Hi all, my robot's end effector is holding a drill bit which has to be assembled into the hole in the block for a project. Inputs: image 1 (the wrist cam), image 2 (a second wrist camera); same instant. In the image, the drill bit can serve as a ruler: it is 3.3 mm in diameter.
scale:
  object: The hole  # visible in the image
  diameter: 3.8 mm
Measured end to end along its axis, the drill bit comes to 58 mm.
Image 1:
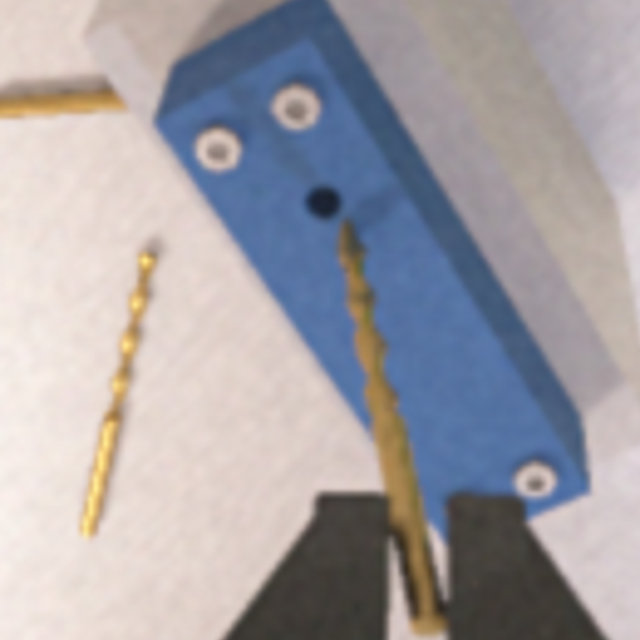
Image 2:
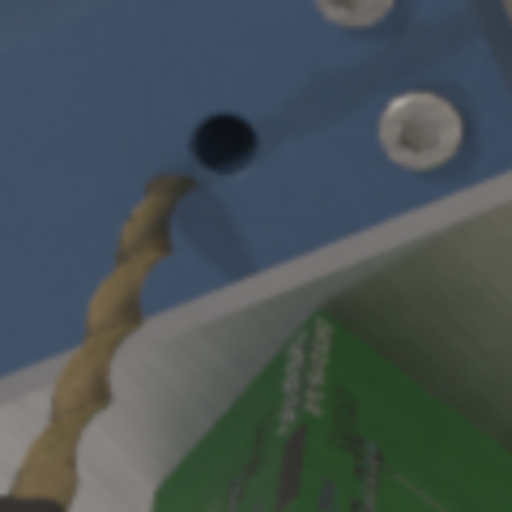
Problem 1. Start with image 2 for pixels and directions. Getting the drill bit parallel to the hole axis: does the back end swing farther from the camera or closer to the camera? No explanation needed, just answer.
Closer
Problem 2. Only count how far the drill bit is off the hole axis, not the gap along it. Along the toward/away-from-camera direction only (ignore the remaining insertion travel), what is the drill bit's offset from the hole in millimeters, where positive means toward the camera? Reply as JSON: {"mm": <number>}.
{"mm": -3}
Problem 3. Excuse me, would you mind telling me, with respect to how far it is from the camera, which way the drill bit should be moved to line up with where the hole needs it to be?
Nearer the camera
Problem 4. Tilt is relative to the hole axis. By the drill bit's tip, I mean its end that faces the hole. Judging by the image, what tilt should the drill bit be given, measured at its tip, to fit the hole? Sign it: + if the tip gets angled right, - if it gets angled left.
-4.7°
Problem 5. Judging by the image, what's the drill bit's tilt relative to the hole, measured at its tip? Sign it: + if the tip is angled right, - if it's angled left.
4.7°
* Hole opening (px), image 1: [324, 203]
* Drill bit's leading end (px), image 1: [348, 231]
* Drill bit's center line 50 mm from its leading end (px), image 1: [416, 560]
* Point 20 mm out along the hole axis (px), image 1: [312, 299]
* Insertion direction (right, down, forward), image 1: [0.01, -0.56, 0.83]
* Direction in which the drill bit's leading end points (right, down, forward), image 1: [-0.15, -0.64, 0.76]
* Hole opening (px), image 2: [225, 146]
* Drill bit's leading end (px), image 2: [171, 184]
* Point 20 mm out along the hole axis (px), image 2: [198, 273]
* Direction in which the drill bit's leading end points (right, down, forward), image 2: [0.25, -0.55, 0.80]
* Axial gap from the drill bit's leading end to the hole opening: 0 mm
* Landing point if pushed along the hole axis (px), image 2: [171, 182]
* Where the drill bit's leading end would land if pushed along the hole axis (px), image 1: [348, 229]
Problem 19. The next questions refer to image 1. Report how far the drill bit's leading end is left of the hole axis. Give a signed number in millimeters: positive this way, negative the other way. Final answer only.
-3
